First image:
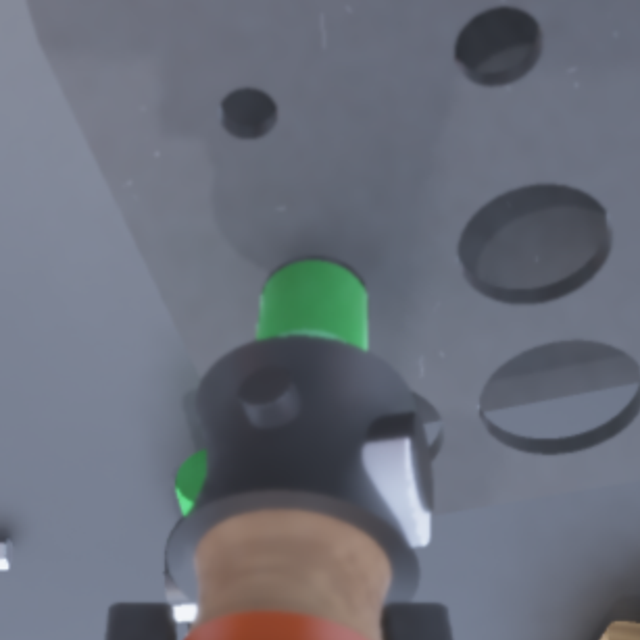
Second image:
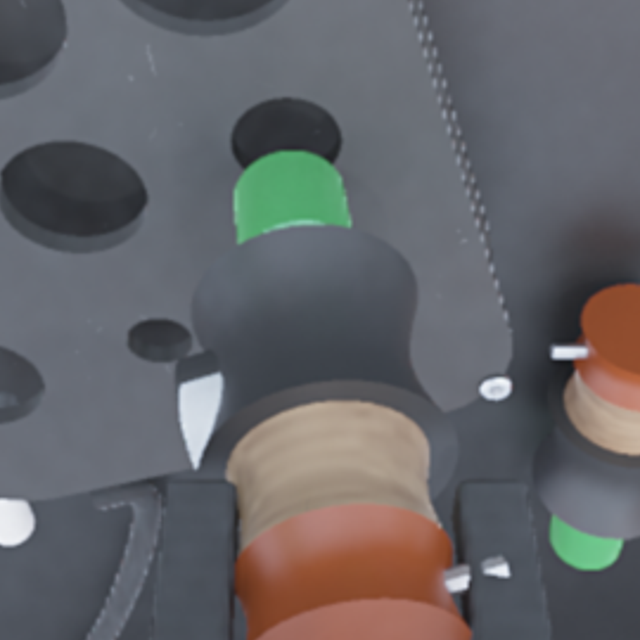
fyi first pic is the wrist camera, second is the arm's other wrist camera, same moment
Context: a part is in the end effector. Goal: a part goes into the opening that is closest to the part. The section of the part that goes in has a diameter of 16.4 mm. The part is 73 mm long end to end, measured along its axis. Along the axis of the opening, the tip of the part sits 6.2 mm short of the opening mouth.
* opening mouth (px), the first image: (313, 296)
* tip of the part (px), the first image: (314, 299)
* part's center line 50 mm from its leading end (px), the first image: (291, 573)
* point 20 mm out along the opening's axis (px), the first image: (317, 383)
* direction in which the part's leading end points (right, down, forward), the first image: [0.11, -0.66, 0.74]
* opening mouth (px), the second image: (286, 142)
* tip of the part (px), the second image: (288, 192)
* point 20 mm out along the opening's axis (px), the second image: (288, 233)
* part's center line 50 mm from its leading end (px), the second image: (329, 470)
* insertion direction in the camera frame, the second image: [-0.03, -0.64, 0.77]
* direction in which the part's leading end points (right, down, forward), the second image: [-0.11, -0.62, 0.77]
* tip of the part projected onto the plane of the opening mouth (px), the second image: (288, 165)
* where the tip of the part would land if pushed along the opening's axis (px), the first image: (313, 274)

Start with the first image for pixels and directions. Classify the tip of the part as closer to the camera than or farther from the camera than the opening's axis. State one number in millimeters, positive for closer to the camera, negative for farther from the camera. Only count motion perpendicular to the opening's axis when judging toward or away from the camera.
5

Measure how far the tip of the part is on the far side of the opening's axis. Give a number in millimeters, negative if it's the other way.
-5

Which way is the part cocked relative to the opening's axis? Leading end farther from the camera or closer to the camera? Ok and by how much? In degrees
closer, 1 deg
